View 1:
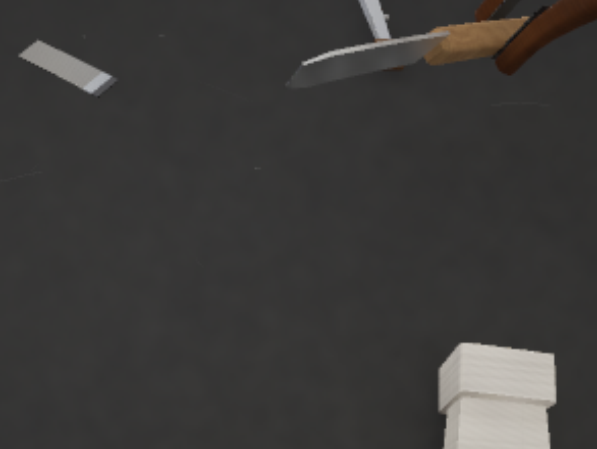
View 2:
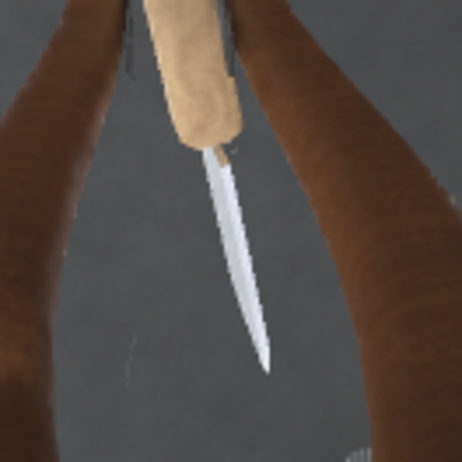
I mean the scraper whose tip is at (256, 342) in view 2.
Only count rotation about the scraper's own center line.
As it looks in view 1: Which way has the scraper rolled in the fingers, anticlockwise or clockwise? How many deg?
Clockwise, 9°
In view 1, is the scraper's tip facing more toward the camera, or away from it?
Toward
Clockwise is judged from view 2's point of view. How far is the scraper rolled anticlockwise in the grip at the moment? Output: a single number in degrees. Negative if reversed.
9
